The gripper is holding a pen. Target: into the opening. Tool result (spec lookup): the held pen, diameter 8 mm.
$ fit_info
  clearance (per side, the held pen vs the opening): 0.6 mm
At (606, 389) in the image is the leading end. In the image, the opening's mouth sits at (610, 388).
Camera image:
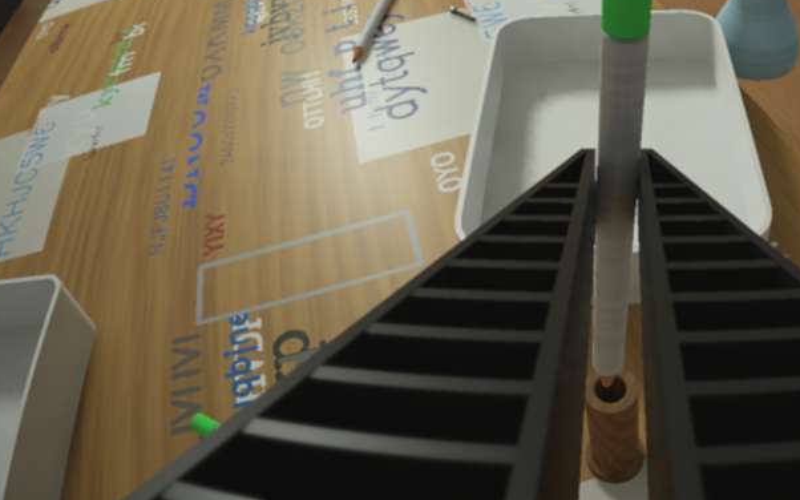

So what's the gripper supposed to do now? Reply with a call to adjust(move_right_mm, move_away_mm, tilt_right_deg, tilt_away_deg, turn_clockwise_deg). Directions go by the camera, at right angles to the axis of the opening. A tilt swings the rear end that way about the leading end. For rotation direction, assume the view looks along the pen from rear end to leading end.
adjust(1.2, 4.0, -3, 0, 0)
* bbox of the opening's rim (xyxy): [594, 375, 626, 402]
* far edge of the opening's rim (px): (609, 375)
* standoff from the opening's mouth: 6.9 mm
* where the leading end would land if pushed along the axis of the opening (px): (607, 400)
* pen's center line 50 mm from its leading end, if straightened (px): (598, 279)
